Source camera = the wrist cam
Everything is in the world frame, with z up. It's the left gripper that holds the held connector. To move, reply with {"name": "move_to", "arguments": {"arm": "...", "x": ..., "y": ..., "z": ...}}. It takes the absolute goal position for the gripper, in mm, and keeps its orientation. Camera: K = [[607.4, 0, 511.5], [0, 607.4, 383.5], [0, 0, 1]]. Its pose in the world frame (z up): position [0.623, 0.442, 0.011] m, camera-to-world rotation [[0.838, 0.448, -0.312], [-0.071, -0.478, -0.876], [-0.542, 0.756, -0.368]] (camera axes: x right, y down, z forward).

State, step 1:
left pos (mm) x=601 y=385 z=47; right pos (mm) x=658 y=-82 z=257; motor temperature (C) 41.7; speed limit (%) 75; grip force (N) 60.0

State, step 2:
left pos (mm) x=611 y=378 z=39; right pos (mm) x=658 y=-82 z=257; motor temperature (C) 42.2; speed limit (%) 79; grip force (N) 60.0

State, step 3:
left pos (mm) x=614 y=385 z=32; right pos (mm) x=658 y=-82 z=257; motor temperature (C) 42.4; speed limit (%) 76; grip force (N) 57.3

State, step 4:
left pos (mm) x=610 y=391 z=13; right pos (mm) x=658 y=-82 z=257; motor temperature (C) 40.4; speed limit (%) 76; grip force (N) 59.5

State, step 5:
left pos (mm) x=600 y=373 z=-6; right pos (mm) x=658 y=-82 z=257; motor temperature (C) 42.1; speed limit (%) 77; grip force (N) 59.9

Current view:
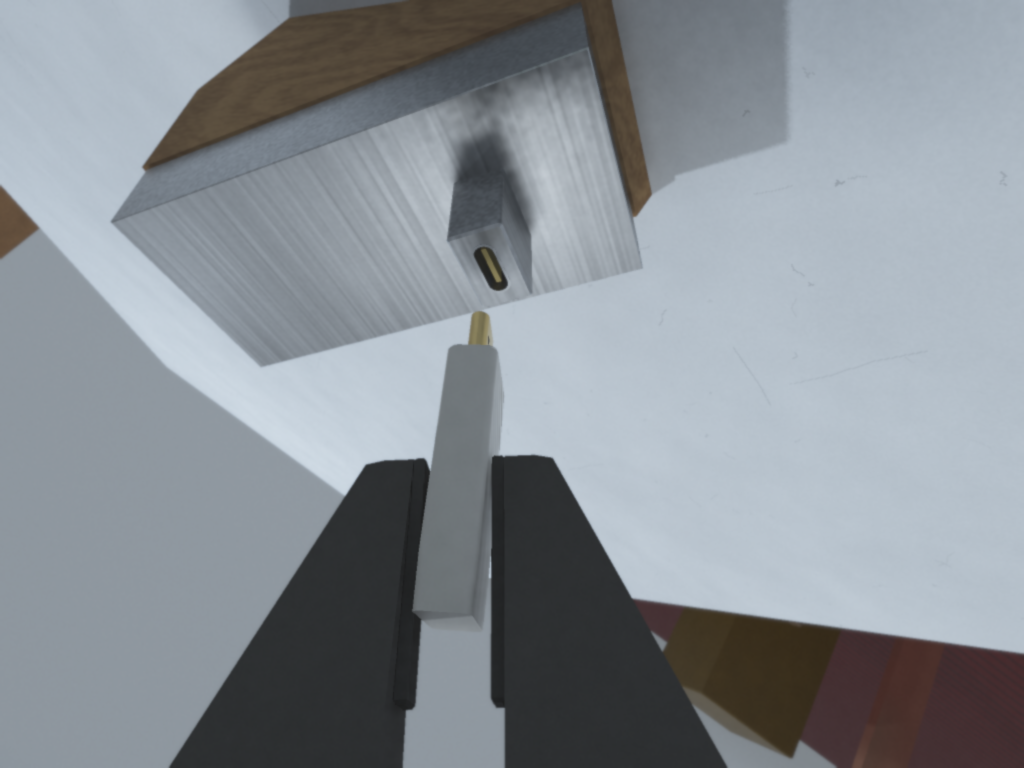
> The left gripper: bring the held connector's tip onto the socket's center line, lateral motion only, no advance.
{"name": "move_to", "arguments": {"arm": "left", "x": 601, "y": 373, "z": -6}}
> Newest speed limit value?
77%
